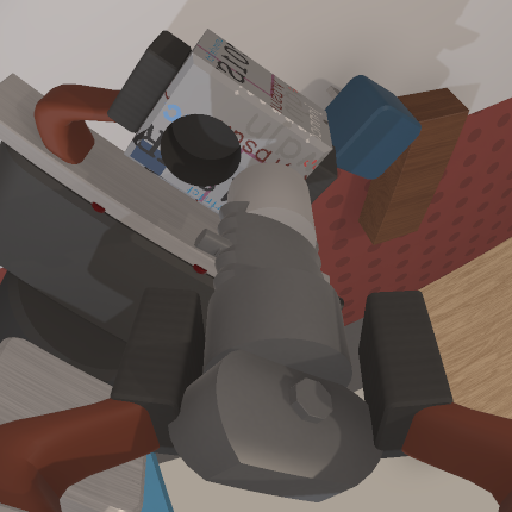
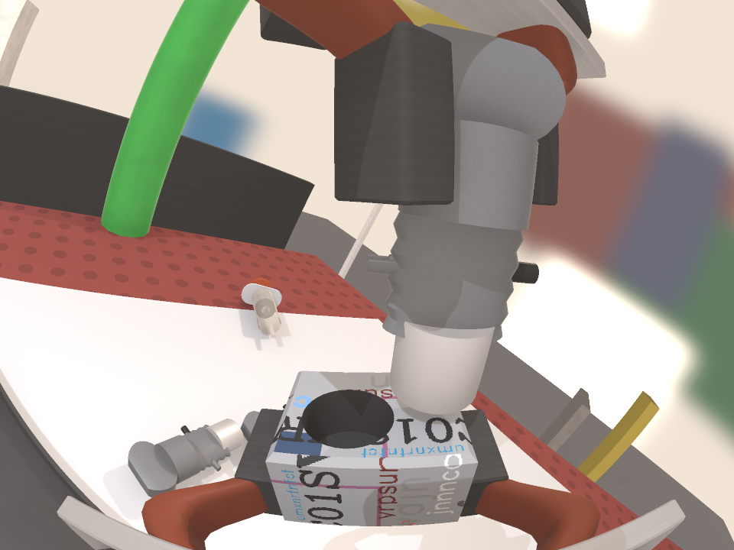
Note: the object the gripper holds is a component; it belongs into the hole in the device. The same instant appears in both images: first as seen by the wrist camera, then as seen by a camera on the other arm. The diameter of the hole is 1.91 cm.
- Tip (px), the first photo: (268, 194)
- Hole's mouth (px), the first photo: (200, 151)
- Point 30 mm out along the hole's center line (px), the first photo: (174, 229)
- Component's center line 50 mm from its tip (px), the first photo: (278, 384)
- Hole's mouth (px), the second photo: (347, 416)
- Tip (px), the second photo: (432, 387)
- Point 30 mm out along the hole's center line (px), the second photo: (342, 276)
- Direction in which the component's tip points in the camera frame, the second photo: [-0.08, 0.95, 0.29]
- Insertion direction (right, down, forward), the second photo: [0.00, 0.96, 0.27]
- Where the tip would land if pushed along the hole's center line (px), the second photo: (430, 406)
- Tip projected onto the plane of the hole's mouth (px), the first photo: (269, 182)

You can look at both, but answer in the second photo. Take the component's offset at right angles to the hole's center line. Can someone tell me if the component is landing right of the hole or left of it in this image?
It's landing right of it.

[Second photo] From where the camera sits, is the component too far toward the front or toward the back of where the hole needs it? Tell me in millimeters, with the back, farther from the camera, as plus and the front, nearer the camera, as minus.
+4.2 mm

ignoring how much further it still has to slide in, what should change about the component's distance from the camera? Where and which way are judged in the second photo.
make it closer

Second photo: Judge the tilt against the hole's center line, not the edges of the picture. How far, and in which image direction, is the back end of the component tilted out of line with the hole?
5° to the right

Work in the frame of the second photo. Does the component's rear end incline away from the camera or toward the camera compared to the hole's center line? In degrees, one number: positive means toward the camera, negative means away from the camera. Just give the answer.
1

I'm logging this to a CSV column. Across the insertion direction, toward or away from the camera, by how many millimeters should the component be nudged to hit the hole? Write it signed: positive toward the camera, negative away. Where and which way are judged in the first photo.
4.7

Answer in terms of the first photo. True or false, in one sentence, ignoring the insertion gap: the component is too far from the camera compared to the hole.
True, it is too far from the camera.
